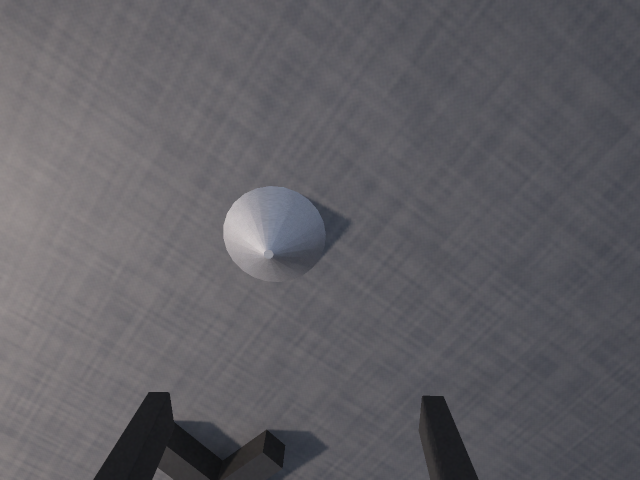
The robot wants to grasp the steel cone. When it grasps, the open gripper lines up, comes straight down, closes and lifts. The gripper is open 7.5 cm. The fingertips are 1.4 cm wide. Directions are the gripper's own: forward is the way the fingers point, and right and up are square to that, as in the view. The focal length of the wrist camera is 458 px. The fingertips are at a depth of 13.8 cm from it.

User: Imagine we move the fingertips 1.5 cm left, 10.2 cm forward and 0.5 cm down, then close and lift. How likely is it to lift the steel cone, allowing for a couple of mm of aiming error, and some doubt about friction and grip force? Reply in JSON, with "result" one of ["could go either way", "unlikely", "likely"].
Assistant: {"result": "unlikely"}

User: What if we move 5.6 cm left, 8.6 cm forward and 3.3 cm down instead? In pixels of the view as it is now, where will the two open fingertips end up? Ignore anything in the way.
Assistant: [124, 341] and [272, 342]

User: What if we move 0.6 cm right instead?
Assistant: [192, 410] and [441, 414]

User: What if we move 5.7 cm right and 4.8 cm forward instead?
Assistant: [352, 326] and [542, 328]

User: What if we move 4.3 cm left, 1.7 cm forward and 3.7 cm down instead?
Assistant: [83, 456] and [286, 459]

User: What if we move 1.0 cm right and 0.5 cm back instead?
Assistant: [201, 423] and [458, 427]

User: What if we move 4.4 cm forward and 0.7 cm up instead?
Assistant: [206, 313] and [400, 315]

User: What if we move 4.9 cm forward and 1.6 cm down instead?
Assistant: [215, 357] and [395, 359]
